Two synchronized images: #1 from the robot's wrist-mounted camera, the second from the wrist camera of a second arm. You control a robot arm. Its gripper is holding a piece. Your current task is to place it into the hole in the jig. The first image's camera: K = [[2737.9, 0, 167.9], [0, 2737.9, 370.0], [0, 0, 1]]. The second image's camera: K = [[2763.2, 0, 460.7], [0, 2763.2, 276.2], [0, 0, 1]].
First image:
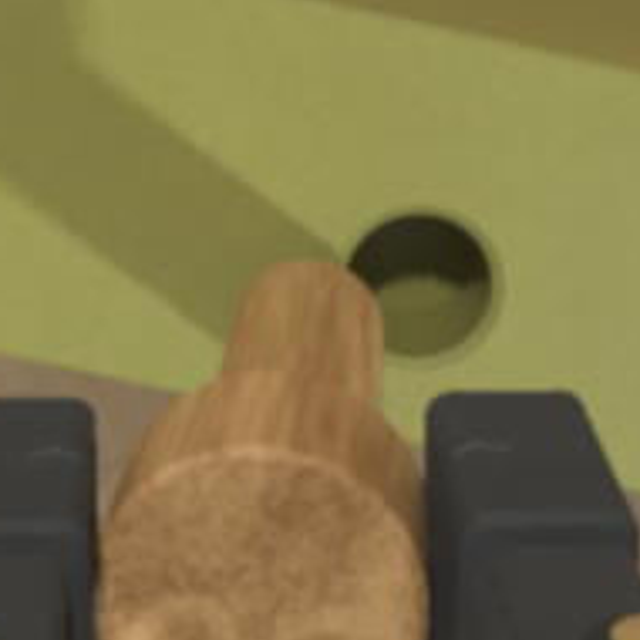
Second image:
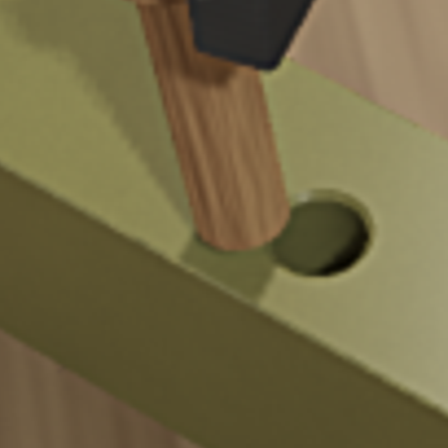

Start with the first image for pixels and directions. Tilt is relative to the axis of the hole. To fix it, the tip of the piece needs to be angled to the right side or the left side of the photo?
It needs to be angled to the left side.
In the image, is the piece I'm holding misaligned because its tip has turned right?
Yes
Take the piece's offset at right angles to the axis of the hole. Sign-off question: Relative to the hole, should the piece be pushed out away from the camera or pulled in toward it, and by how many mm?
In toward the camera, 1 mm
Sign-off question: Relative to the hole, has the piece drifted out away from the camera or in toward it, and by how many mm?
Out away from the camera, 1 mm
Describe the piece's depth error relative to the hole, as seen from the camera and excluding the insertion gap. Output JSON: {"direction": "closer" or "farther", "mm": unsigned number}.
{"direction": "farther", "mm": 1}
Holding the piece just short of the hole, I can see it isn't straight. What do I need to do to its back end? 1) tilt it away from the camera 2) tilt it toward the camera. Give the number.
1
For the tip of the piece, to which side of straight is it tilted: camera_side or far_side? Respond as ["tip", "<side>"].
["tip", "far_side"]
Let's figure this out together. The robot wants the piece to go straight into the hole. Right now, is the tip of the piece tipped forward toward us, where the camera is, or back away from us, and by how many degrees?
Back away from us, 2 degrees.
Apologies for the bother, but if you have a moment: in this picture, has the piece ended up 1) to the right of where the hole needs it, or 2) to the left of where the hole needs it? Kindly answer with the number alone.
2
